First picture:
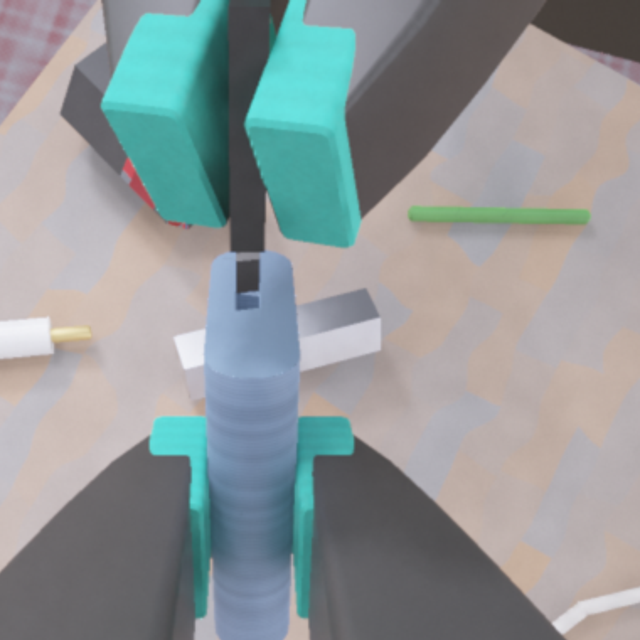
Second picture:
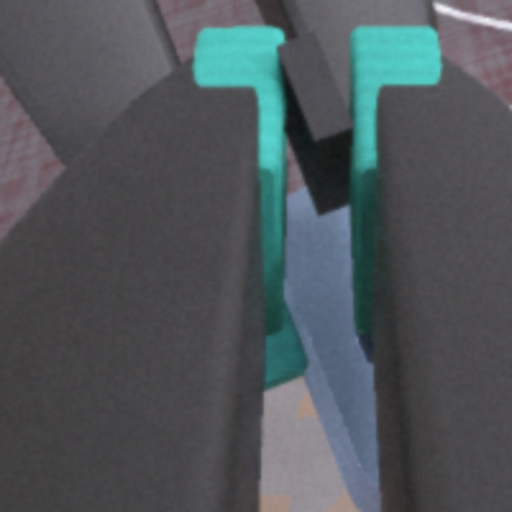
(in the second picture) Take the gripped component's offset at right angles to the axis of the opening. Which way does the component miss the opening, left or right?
left
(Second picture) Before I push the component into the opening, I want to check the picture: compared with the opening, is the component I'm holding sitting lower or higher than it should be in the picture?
higher
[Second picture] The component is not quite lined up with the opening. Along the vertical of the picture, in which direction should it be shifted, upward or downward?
Downward
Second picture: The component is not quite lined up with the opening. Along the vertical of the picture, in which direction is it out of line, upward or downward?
Upward
